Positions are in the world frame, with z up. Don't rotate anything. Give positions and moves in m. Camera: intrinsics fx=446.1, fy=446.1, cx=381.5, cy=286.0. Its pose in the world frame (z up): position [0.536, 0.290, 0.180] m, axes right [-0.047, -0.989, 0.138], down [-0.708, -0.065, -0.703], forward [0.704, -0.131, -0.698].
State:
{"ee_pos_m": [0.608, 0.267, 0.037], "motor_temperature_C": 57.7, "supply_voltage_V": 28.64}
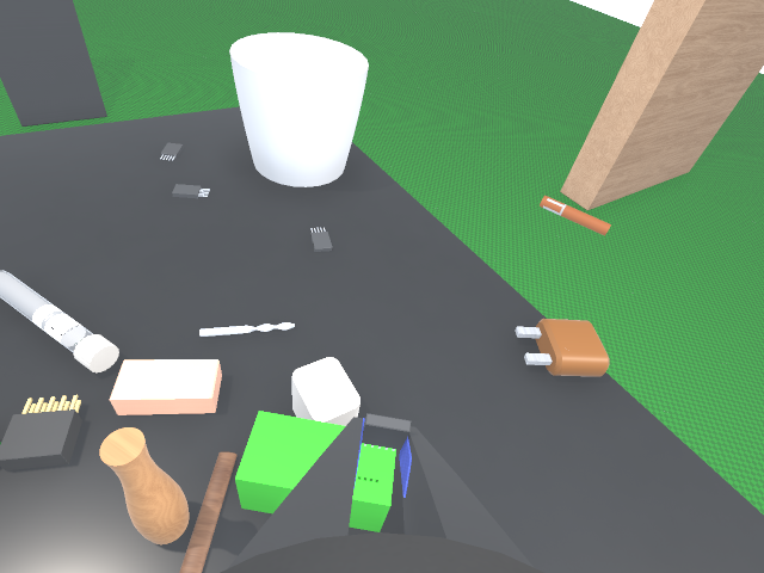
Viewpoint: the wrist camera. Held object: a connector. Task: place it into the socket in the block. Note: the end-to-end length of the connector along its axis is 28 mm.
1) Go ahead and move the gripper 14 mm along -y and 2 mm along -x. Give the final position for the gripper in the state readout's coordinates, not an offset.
[0.606, 0.253, 0.037]

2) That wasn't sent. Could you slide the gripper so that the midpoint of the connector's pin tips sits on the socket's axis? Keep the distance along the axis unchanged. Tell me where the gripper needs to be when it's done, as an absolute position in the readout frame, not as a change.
[0.615, 0.267, 0.037]
